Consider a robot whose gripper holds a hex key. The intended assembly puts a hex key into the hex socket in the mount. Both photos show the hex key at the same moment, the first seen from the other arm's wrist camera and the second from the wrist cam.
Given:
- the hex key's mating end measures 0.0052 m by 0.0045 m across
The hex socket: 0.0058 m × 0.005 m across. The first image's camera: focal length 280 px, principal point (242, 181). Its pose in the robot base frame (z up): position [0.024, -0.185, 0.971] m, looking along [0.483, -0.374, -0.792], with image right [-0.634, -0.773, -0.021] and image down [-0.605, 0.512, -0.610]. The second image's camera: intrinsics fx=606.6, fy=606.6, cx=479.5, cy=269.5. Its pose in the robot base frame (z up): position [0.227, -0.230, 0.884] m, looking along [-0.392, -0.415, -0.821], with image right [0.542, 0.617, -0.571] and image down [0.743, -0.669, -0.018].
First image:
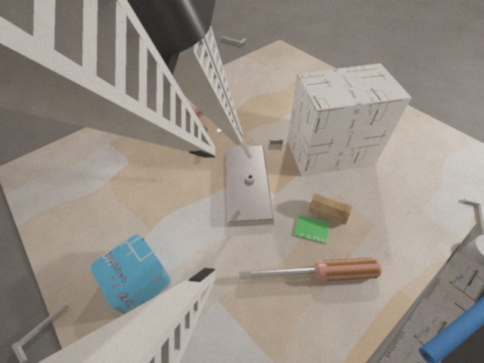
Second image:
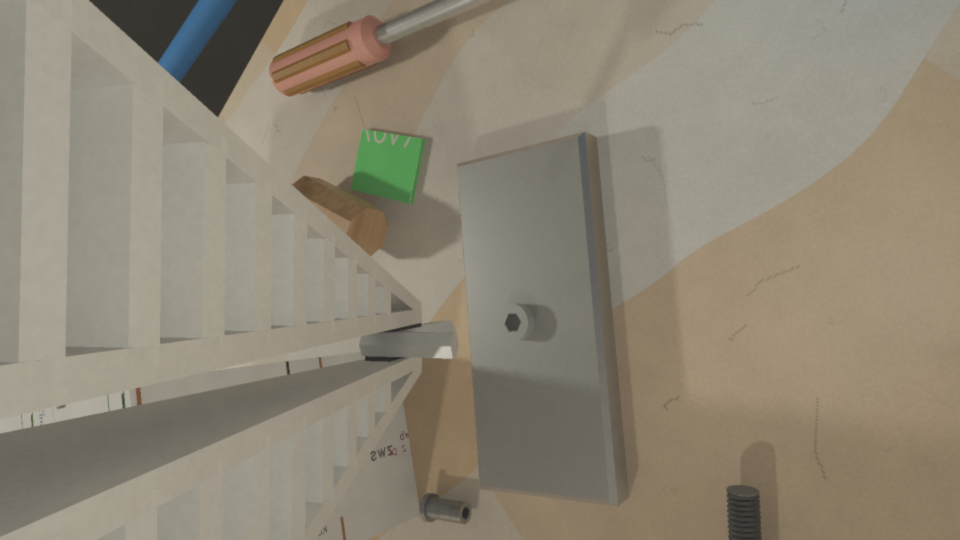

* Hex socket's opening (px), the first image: (250, 176)
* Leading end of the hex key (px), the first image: (250, 157)
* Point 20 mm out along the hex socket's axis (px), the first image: (250, 165)
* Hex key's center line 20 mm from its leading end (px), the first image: (243, 144)
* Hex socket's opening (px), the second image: (512, 322)
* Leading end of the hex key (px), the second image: (446, 329)
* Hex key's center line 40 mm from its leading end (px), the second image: (384, 342)
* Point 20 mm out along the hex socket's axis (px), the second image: (473, 326)
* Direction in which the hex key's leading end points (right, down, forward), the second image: [0.25, 0.03, 0.97]
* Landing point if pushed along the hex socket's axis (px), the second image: (511, 322)
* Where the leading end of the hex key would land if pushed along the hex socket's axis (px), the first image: (250, 176)
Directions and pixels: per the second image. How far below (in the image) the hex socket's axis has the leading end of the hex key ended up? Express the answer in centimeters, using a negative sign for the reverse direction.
0.00
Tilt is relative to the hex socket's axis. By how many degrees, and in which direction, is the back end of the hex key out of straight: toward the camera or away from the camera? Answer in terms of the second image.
20°, toward the camera
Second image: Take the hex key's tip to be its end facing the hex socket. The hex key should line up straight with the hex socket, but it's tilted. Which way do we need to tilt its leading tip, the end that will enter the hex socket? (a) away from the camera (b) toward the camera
b
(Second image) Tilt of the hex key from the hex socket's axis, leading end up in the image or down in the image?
Up
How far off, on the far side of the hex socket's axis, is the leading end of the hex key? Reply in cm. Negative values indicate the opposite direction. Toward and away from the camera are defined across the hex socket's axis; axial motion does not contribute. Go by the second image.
0.02
